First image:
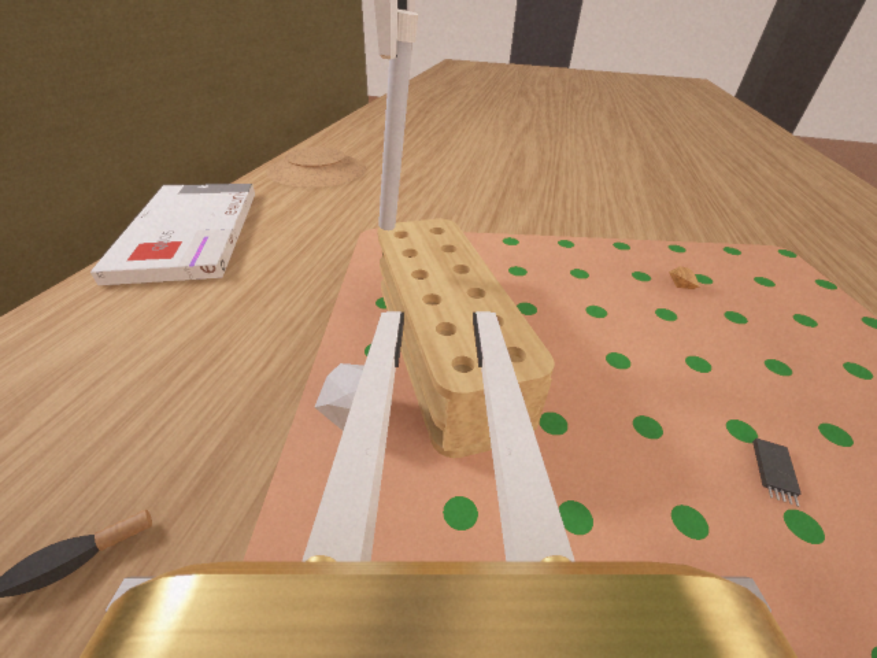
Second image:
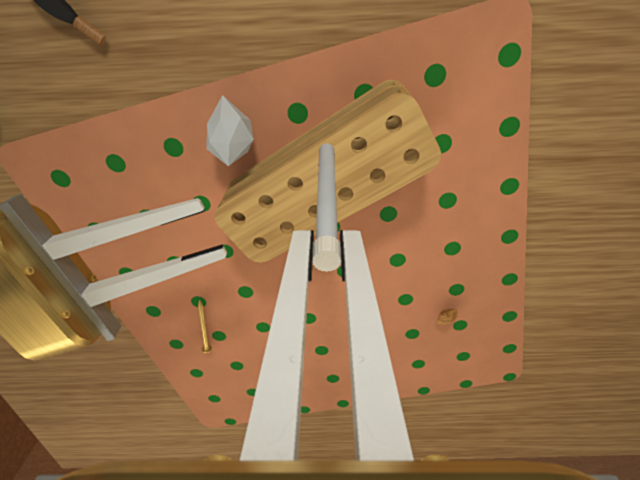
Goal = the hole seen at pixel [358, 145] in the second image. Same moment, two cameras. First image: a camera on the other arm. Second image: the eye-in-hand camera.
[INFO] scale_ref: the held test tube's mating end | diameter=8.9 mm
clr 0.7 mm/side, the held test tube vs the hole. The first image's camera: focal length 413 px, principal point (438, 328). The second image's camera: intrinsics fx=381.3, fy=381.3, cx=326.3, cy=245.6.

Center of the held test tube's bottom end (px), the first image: (386, 226)
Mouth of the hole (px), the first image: (410, 253)
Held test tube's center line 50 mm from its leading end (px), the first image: (394, 127)
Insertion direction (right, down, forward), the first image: [-0.04, 0.77, 0.64]
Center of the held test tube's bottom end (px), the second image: (326, 150)
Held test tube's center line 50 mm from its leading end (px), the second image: (326, 199)
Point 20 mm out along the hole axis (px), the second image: (361, 156)
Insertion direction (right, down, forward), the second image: [0.00, -0.55, 0.83]
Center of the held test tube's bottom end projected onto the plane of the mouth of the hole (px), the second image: (326, 136)
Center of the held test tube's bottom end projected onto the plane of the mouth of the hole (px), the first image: (388, 268)
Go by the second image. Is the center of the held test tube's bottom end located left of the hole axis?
Yes
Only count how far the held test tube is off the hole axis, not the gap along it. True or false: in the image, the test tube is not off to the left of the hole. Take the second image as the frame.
False
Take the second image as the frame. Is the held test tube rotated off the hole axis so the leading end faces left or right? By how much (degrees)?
Right, 1°
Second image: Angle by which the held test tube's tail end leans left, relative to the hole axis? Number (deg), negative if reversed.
1
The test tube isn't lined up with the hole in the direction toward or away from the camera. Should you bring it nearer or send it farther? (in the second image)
Farther
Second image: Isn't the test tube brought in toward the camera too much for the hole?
Yes
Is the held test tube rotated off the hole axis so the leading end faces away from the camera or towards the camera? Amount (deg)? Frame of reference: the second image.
Towards, 7°
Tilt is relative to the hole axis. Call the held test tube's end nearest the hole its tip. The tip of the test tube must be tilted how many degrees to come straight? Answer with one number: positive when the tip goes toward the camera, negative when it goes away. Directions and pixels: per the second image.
-7°
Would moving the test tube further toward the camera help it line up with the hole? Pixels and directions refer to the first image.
No
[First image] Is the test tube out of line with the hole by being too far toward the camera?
Yes
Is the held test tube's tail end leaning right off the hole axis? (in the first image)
Yes
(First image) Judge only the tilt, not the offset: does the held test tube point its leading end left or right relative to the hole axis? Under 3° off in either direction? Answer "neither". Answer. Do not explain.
Left
